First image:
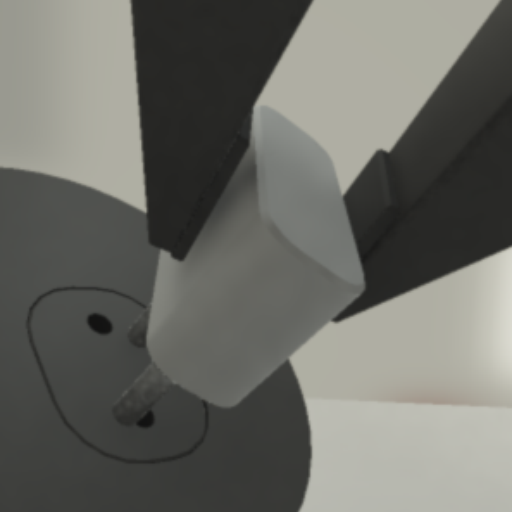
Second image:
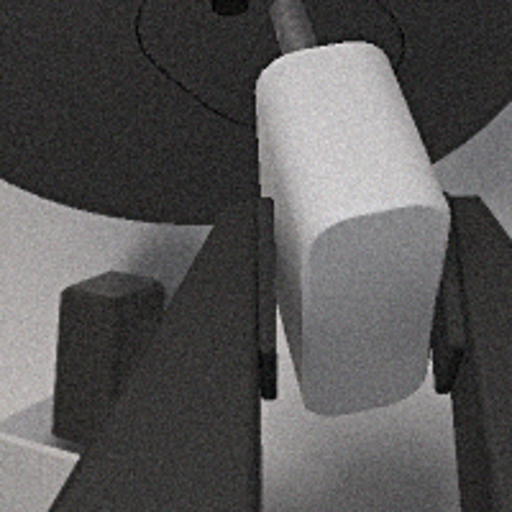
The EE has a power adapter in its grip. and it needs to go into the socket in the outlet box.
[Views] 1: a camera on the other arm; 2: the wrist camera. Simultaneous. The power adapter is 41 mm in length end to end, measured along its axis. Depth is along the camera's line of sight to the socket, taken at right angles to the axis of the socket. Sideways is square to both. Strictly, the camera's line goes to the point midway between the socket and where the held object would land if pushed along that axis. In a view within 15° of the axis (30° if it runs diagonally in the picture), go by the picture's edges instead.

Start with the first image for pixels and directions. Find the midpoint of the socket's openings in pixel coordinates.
x=119, y=367
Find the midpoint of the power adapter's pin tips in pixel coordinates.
x=129, y=375
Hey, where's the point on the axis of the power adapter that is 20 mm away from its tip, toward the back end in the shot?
x=204, y=294
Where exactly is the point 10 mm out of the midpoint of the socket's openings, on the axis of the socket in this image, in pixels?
x=146, y=329
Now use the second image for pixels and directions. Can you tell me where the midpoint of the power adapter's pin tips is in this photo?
x=287, y=61
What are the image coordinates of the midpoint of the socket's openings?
x=273, y=42
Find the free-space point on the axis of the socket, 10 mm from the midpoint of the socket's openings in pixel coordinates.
x=281, y=102
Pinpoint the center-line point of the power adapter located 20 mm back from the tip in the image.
x=325, y=177
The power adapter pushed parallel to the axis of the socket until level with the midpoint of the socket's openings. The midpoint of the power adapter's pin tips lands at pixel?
x=286, y=53
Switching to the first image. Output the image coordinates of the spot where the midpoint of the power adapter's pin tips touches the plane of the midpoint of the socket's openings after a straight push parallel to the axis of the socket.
x=125, y=380
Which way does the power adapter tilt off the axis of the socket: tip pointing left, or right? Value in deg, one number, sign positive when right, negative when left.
-5.6
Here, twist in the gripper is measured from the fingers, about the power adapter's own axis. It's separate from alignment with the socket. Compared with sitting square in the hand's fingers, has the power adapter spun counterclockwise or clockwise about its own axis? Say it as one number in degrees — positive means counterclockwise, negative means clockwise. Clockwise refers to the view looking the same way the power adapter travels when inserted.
0.7
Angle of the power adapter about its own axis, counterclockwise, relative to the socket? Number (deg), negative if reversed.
-33.9
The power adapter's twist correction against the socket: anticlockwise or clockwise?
The twist correction is anticlockwise.
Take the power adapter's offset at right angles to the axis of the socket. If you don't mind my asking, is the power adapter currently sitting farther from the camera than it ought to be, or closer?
closer
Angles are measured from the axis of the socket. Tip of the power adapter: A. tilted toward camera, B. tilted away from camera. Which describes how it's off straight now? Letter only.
A
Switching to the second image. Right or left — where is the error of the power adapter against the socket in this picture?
Right
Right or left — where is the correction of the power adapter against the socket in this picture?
Left
